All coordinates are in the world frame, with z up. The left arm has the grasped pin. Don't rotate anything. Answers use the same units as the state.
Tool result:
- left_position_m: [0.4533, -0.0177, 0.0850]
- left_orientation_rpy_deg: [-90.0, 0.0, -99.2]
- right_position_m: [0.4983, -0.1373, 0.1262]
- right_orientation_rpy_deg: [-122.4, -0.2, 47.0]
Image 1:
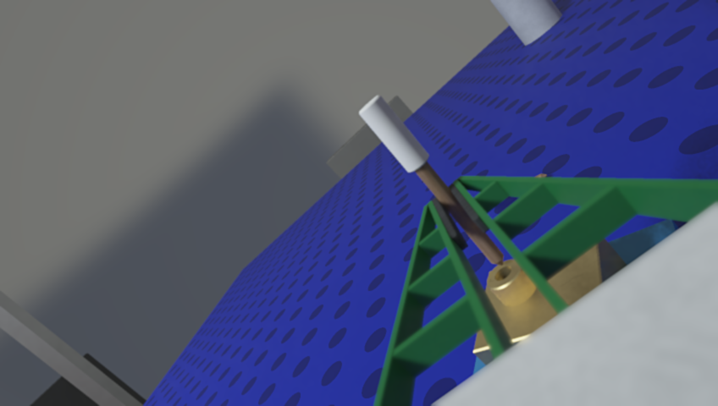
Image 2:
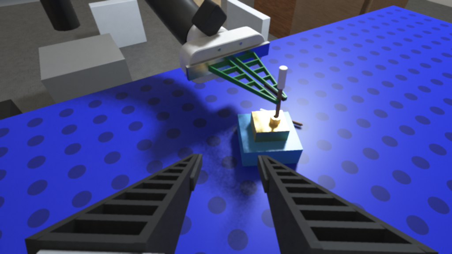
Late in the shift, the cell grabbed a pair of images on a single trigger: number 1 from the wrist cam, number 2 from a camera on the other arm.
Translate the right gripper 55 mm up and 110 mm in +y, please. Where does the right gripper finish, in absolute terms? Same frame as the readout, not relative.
[0.4983, -0.0273, 0.1812]
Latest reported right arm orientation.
[-122.4, -0.2, 47.0]
